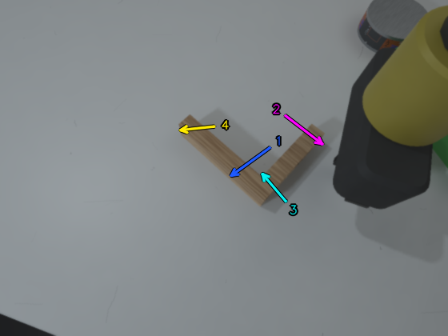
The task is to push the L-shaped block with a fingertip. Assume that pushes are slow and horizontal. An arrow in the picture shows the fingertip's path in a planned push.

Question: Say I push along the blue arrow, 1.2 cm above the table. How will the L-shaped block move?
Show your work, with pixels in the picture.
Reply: The push goes from (269, 147) to (231, 175).
In the picture, it goes mostly left.
The center of mass is at (251, 159).
The push's line passes through the center of mass.
Pushing left, through the center of mass, slides it with almost no turn.
Answer: It slides along with almost no turn.
